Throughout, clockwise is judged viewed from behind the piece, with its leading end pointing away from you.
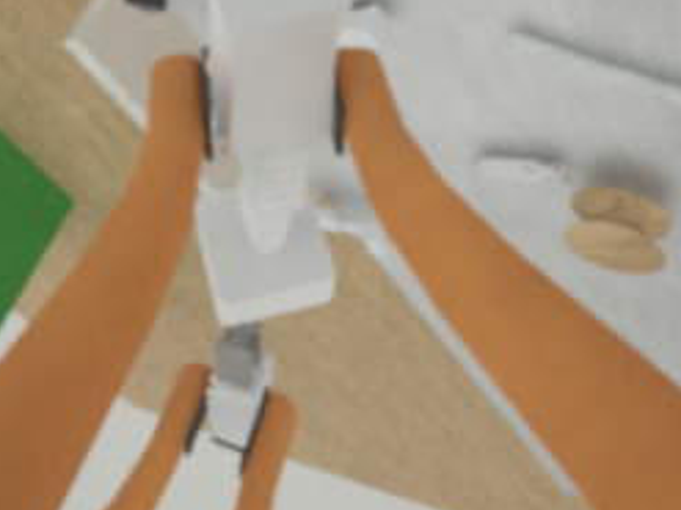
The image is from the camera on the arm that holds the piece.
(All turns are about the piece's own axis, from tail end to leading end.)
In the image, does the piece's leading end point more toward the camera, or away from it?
away
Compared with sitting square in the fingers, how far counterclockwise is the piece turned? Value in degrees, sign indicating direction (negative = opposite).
12
